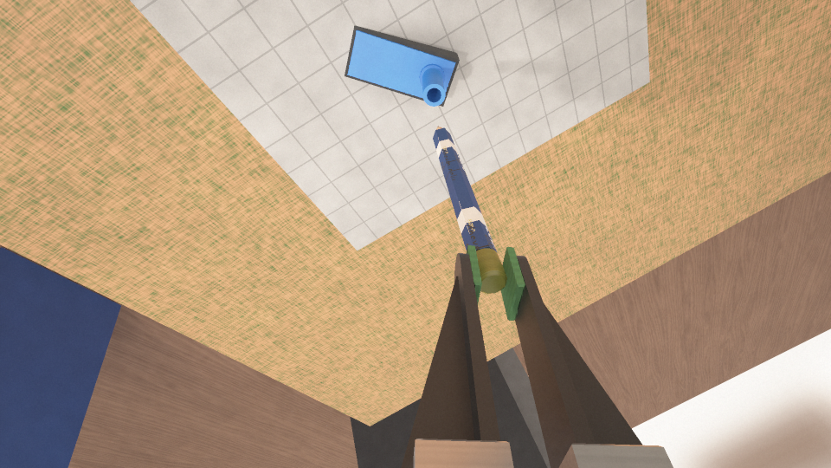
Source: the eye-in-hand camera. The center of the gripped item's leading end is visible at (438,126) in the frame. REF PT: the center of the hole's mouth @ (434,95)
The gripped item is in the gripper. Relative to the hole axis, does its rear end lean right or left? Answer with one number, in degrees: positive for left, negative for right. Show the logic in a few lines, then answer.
Leading end at (438,126)
50 mm back along its center line: (452,169)
If it were straight, that would be at (443,169)
The difference has a component of 9.8 px right
At about 2.28 px/mm, that's 9.8 / 2.28 = 4.3 mm
Its rear end leans asin(4.3 / 50) = 5° that way, so its leading end points left
Answer: -5
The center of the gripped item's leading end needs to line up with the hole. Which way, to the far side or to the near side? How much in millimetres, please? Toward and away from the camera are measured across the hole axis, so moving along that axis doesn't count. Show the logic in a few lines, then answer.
Leading end at (438,126), hole at (434,95)
Gap along the axis ≈ 64.2 mm
Pushed straight in, it lands at (434,90)
Its miss has a component of 4.5 px to the near side
Scale that way ≈ 1.51 px/mm
Offset = 4.5 / 1.51 = 3.0 mm
Answer: 3.0 mm to the far side
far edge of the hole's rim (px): (434,102)
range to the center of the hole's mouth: 29.1 cm
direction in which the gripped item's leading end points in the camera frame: [-0.08, -0.58, 0.81]
